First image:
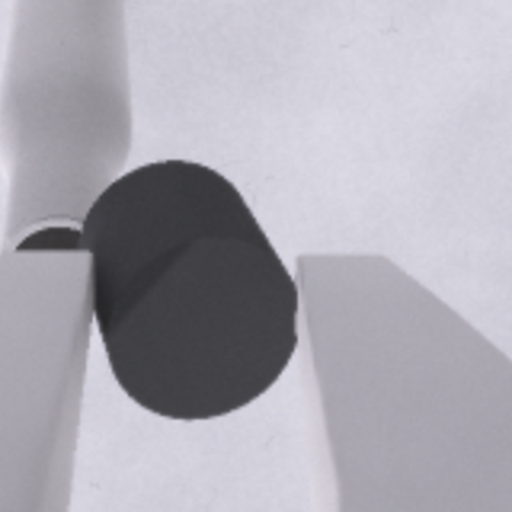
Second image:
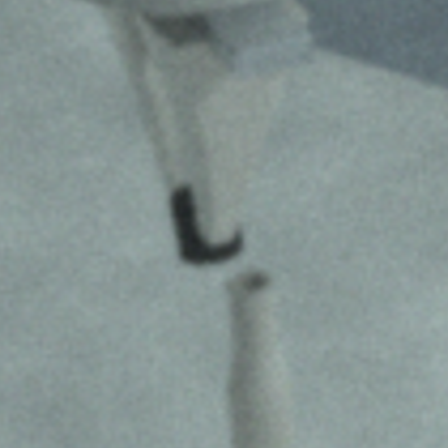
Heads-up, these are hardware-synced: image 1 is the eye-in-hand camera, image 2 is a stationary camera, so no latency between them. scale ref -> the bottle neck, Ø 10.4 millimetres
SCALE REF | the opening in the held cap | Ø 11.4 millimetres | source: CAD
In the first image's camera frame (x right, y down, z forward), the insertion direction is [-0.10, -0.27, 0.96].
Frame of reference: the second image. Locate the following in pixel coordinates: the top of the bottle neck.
(249, 282)
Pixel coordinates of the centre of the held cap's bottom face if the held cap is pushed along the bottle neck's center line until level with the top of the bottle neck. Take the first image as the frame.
(162, 216)
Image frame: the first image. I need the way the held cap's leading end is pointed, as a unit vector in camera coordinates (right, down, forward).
[-0.25, -0.22, 0.94]
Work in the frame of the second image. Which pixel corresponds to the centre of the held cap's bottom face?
(212, 252)
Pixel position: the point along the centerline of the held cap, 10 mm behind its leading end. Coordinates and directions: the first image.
(192, 300)
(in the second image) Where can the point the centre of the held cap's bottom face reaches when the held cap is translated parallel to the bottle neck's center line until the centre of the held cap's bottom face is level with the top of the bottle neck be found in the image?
(213, 270)
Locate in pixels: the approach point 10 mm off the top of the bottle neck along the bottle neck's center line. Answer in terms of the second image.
(246, 242)
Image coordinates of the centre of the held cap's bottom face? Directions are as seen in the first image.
(165, 241)
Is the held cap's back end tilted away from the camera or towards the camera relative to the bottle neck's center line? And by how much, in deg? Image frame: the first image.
towards, 2.3°
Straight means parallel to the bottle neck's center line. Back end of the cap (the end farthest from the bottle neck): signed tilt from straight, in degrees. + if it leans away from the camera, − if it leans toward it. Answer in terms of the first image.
-2.3°
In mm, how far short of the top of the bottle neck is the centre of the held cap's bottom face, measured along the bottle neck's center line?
4.3 mm
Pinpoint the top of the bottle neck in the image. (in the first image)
(57, 271)
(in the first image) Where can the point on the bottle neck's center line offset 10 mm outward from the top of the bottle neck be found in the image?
(55, 336)
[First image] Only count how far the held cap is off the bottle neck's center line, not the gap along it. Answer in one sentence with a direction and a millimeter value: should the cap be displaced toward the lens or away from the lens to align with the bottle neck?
It should be displaced 4.7 mm away from the lens.
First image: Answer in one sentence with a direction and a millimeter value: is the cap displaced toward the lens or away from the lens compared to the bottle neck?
It is displaced 4.7 mm toward the lens.
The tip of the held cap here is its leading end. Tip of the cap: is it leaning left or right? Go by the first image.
Left.
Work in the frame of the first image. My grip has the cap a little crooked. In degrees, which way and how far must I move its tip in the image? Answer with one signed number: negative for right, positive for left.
-8.9°
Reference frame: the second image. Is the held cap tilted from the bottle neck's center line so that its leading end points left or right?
right
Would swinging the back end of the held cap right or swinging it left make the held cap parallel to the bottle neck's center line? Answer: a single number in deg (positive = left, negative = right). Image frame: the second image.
-5.4
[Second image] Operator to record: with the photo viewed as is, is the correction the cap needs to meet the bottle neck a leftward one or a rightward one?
Rightward
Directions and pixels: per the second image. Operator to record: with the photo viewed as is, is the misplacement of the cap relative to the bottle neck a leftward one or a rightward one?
Leftward
